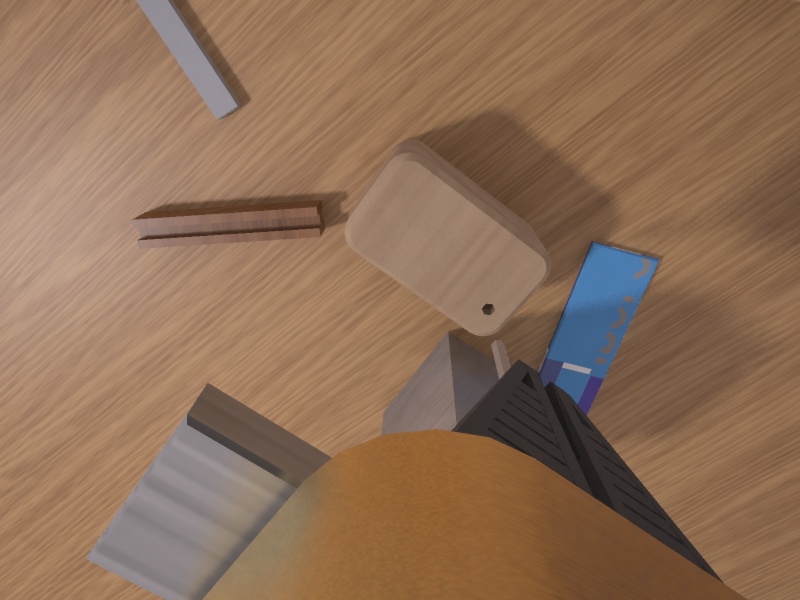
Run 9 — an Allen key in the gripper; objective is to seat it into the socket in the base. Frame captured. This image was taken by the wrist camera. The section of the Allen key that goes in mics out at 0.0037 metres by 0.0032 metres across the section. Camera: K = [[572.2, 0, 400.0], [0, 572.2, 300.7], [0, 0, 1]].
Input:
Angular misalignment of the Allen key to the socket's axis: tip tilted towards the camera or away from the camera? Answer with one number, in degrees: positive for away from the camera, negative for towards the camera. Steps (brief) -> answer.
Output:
If it were straight, the Allen key would be seen about 28° from end-on
It's seen about 28° from end-on
Its rear end leans 28 - 28 = 0°
Final answer: 0
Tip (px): (497, 345)
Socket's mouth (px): (488, 309)
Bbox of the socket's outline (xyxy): [481, 303, 494, 315]
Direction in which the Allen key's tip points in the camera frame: [0.04, -0.39, 0.92]
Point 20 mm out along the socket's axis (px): (496, 339)
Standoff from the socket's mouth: 23.6 mm
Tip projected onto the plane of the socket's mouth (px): (488, 309)
